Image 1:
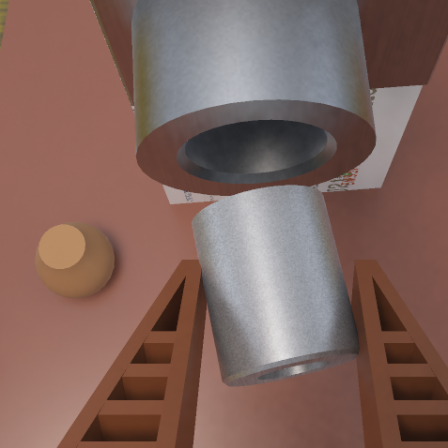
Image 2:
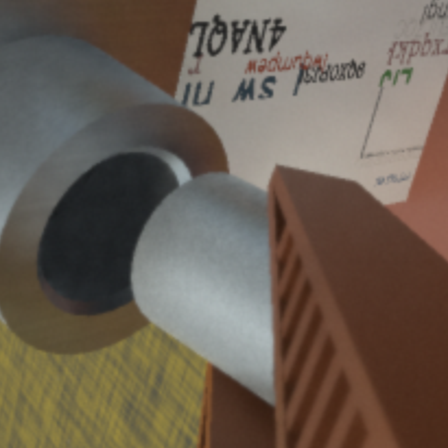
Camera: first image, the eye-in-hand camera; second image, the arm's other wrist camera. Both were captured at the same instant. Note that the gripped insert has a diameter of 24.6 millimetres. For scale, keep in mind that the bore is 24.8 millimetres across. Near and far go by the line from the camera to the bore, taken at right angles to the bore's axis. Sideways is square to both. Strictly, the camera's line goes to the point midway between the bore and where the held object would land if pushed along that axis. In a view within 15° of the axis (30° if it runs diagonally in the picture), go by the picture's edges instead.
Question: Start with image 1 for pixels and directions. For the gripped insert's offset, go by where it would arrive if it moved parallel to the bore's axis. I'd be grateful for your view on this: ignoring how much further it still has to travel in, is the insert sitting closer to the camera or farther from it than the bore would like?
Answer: farther
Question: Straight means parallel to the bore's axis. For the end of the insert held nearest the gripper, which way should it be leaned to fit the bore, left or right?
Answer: left
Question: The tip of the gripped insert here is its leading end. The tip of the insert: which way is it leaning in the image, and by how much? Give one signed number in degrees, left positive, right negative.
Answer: 7.3°
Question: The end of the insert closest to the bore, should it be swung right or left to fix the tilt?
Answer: It should be swung right.
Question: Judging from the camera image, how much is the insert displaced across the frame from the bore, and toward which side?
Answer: 1 mm toward the left
